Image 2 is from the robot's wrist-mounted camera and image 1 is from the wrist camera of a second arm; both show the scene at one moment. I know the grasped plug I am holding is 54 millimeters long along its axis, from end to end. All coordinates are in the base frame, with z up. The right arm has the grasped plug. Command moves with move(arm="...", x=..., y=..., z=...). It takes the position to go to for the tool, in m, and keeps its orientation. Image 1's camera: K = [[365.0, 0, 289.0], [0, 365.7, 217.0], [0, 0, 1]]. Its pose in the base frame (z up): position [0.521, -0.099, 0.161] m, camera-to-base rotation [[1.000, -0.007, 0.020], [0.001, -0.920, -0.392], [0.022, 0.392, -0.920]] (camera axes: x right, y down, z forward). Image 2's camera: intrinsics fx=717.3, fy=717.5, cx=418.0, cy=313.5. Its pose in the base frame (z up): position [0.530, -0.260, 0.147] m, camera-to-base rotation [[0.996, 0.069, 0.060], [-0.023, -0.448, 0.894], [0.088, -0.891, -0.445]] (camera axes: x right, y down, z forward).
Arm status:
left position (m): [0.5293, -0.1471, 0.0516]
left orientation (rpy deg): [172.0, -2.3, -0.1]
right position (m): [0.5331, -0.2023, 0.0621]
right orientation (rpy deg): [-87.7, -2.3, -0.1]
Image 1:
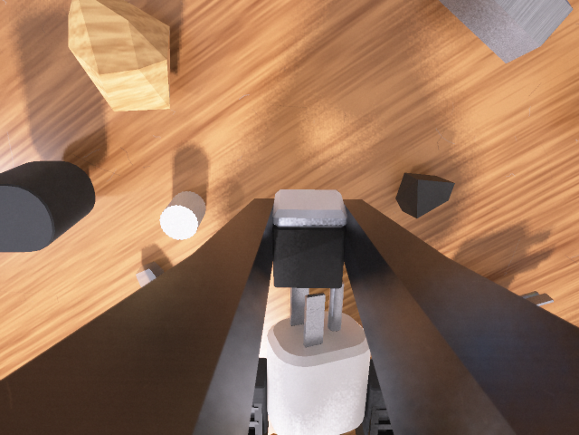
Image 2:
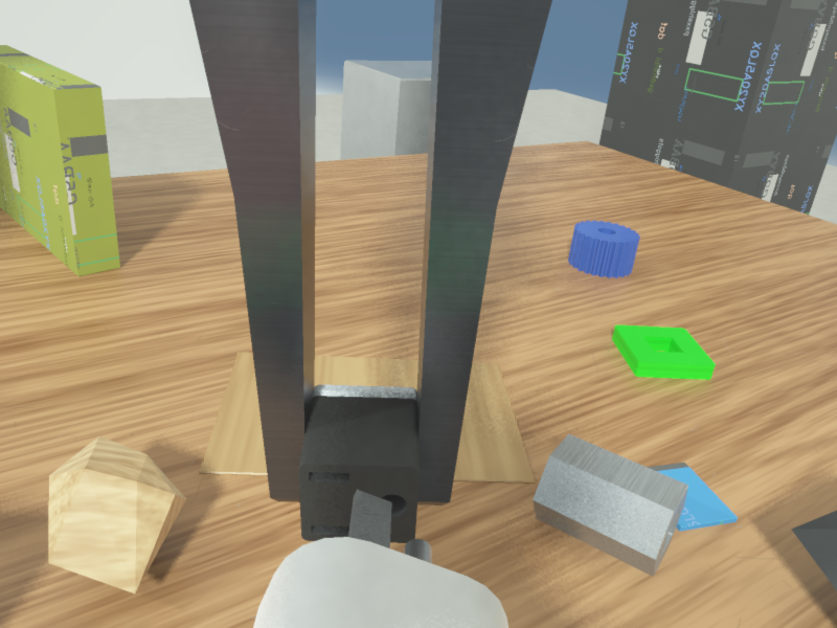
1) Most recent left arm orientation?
[172.0, -2.3, -0.1]

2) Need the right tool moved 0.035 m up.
move(arm="right", x=0.5331, y=-0.2023, z=0.0971)

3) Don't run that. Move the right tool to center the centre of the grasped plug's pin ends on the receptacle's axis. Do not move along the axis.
move(arm="right", x=0.5280, y=-0.2024, z=0.0634)
